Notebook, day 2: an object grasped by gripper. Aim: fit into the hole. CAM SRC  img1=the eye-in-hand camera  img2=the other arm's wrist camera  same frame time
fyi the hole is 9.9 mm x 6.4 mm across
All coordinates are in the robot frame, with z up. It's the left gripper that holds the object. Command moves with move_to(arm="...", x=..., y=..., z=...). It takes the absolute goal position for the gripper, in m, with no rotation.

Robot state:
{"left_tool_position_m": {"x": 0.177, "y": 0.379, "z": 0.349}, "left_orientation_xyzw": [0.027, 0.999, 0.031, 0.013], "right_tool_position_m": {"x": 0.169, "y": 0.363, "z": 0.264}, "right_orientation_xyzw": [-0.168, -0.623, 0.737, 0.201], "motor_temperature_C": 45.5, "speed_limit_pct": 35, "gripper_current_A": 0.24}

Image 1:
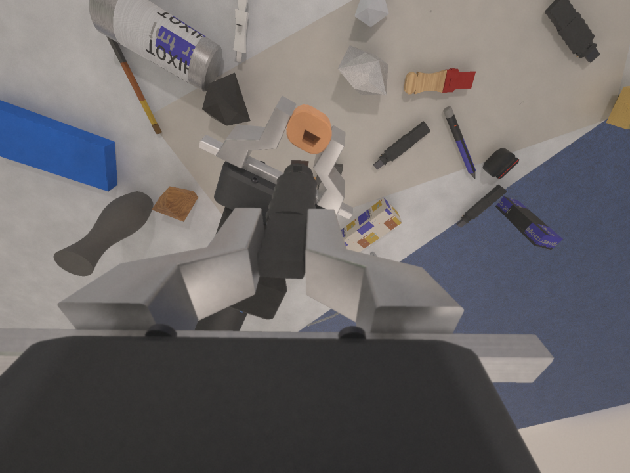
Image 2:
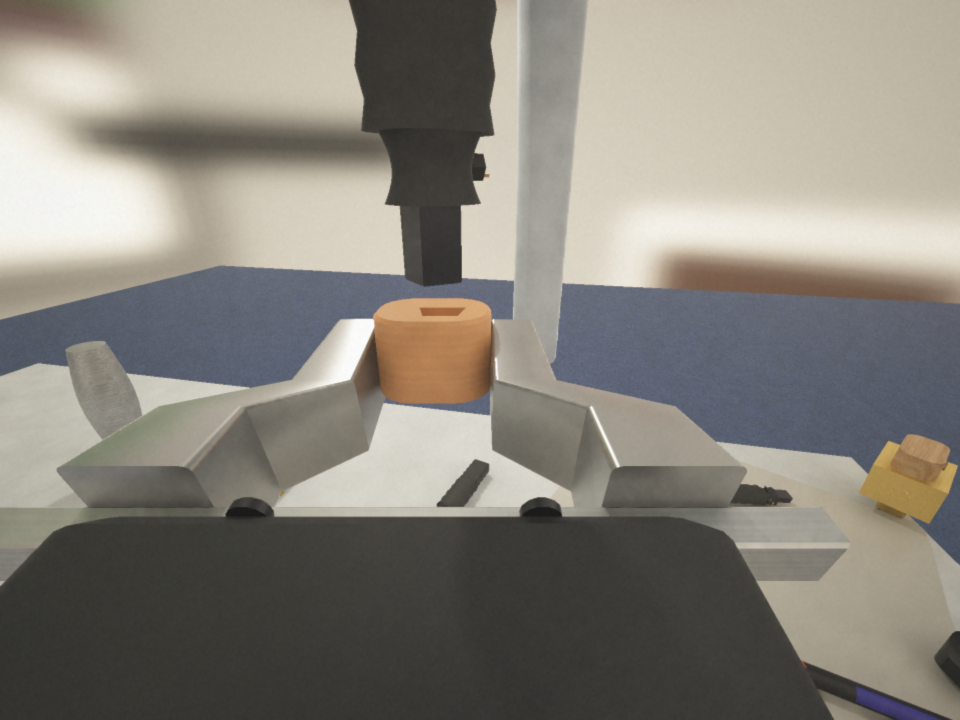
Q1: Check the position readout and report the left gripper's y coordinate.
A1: 0.379 m
